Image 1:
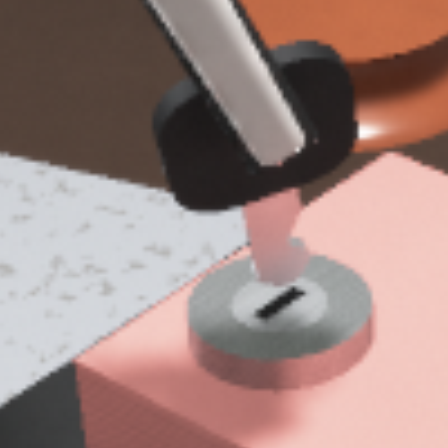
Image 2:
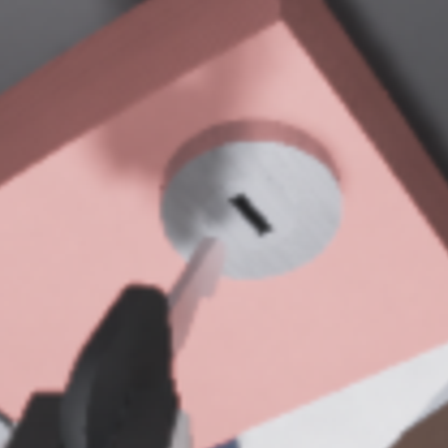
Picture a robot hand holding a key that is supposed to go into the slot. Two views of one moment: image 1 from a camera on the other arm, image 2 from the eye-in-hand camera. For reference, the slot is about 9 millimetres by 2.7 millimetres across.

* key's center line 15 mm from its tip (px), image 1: [274, 219]
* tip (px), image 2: [219, 250]

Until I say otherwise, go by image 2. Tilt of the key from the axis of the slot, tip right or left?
right

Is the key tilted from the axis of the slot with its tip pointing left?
no
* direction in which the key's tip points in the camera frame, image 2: [0.25, -0.63, 0.74]
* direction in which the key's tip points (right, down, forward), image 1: [0.02, 0.53, 0.85]
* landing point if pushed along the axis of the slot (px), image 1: [288, 322]
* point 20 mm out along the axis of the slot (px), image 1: [272, 189]

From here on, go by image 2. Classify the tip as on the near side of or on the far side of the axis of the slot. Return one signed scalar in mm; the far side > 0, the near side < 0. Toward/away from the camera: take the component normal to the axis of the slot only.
-0.2
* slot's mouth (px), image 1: [279, 303]

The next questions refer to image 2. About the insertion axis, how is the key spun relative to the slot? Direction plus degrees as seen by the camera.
CW 31°

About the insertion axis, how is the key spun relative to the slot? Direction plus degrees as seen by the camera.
CW 31°
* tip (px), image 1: [285, 279]
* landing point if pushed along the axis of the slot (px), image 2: [218, 215]

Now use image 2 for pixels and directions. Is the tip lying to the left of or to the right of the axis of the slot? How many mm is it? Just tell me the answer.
5.0 mm left

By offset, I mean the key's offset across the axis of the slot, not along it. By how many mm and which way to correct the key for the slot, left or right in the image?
5.0 mm right
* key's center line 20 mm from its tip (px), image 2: [169, 330]
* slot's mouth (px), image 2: [251, 214]

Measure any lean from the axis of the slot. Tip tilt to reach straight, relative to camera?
10° toward the camera.
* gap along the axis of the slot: 7.8 mm
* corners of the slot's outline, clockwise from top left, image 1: [252, 314], [292, 286], [306, 292], [266, 321]
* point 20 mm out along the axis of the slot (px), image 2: [257, 309]

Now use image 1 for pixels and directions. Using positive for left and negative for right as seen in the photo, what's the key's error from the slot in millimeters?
-1.1 mm

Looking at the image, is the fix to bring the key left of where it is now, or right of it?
The fix is to bring it left.

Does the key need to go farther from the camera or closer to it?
Farther from the camera, by 4.9 mm.

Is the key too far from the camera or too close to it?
Too close to the camera, by 4.9 mm.
